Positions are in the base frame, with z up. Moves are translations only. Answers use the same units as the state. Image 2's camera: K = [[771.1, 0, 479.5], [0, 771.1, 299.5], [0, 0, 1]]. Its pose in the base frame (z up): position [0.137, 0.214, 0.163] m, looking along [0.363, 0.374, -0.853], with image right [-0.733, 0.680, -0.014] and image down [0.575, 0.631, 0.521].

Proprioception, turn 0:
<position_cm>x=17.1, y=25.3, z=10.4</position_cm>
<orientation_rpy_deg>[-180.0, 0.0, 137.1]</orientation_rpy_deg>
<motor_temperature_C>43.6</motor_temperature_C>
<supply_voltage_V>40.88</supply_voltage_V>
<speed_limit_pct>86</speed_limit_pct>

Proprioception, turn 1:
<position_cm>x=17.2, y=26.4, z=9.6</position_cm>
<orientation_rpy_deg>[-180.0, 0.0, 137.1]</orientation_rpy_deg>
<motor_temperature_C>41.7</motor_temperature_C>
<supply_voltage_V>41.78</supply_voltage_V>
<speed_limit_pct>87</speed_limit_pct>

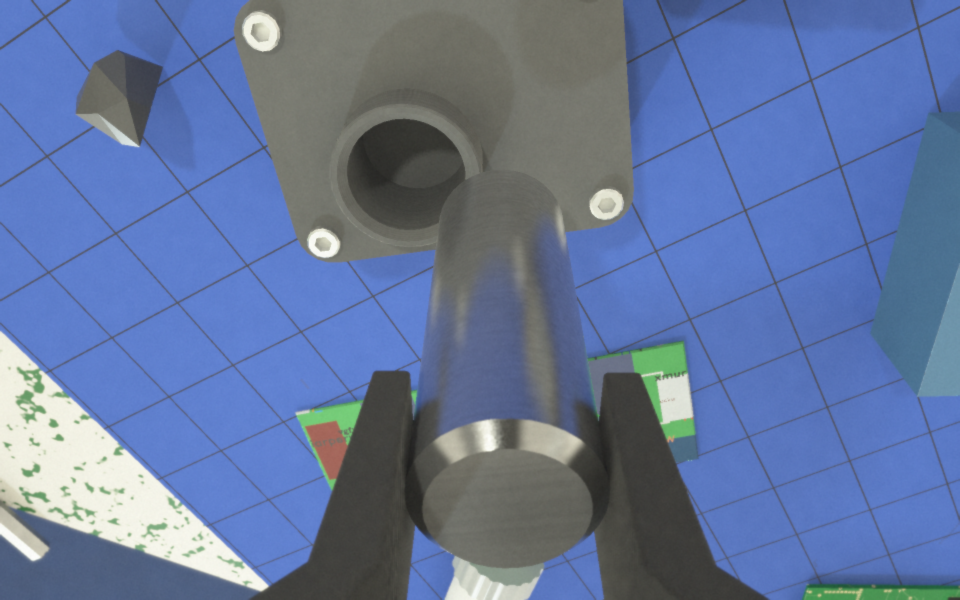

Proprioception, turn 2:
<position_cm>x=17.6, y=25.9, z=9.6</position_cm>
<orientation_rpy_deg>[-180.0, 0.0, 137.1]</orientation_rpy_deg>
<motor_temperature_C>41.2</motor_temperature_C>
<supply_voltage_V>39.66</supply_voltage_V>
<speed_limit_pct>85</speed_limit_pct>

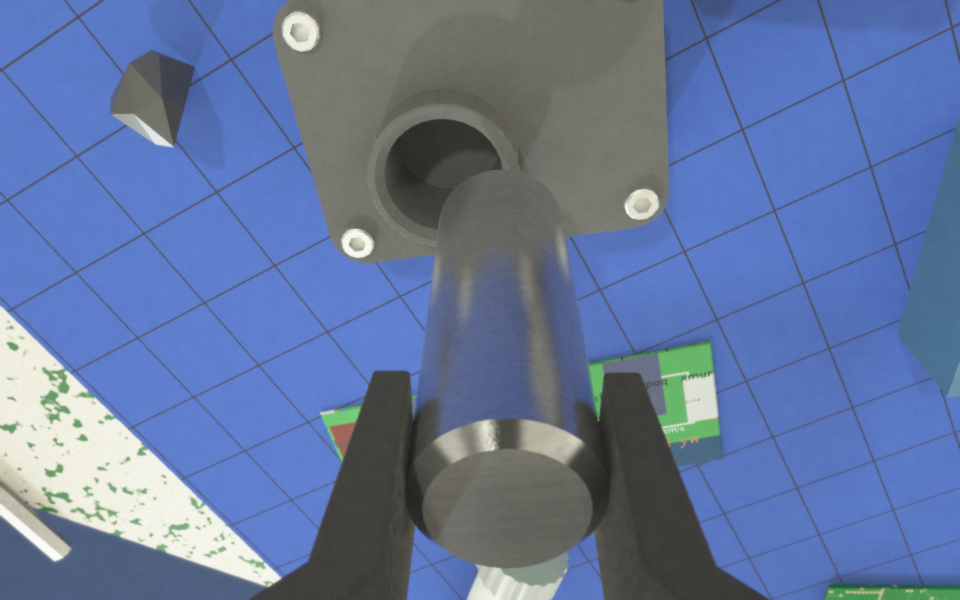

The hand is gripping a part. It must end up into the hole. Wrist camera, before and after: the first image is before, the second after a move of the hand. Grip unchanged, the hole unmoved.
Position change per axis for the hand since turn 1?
x=0.4, y=-0.5, z=0.0
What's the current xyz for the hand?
x=17.6, y=25.9, z=9.6
